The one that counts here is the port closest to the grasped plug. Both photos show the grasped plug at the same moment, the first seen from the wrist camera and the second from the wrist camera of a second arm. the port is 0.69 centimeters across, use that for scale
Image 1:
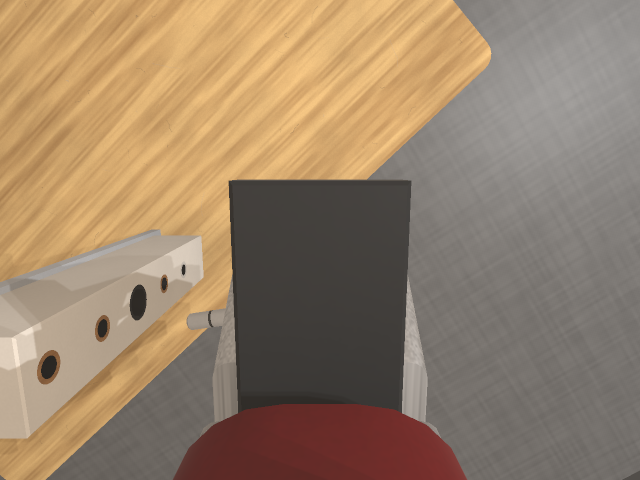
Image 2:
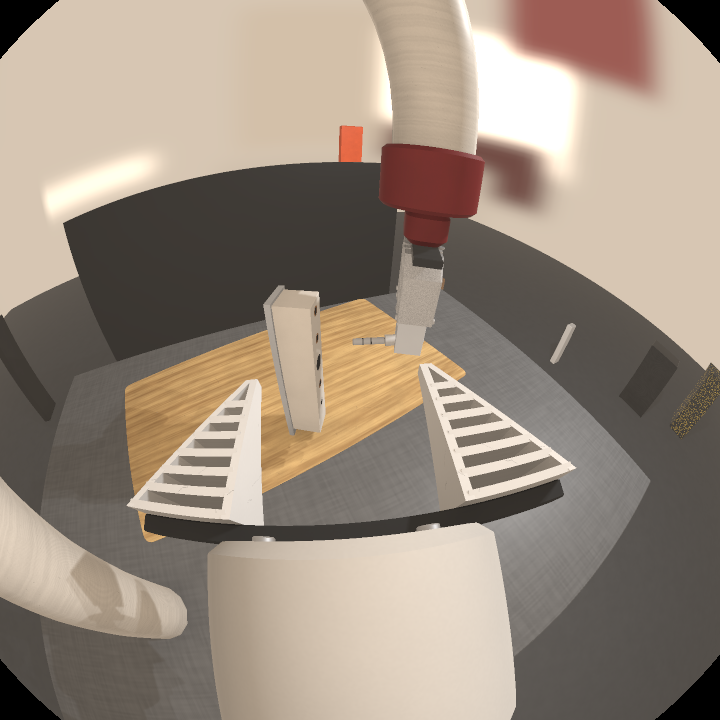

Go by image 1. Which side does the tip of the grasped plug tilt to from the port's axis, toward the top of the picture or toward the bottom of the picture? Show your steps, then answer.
Tip at (189, 322)
10 mm back along its center line: (213, 318)
If it were straight, that would be at (215, 322)
The difference has a component of 3.6 px toward the top of the picture
At about 2.66 px/mm, that's 3.6 / 2.66 = 1.4 mm
Its back end leans asin(1.4 / 10) = 8° that way, so its tip points toward the bottom of the picture
So: down

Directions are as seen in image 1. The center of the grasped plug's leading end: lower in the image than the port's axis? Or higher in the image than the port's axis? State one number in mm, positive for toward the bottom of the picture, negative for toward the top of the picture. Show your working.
Tip at (189, 322), port at (102, 328)
Gap along the axis ≈ 32.8 mm
Pushed straight in, it lands at (104, 322)
Its miss has a component of 6.3 px toward the top of the picture
Scale that way ≈ 2.68 px/mm
Offset = 6.3 / 2.68 = 2.4 mm
So: -2.4

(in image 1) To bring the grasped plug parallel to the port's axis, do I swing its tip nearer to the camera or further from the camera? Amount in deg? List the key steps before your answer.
Tip at (189, 322)
10 mm back along its center line: (213, 318)
If it were straight, that would be at (215, 322)
The difference has a component of 0.9 px nearer to the camera
At about 0.7 px/mm, that's 0.9 / 0.7 = 1.3 mm
Its back end leans asin(1.3 / 10) = 7° that way, so its tip points further from the camera
So: 7 degrees nearer
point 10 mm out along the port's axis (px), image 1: (128, 328)
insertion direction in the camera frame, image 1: [-1.00, 0.00, 0.00]
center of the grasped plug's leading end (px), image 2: (352, 341)
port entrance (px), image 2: (317, 338)
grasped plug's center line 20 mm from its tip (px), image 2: (374, 340)
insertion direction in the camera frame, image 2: [-0.99, -0.11, 0.08]
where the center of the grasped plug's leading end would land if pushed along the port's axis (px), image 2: (317, 338)
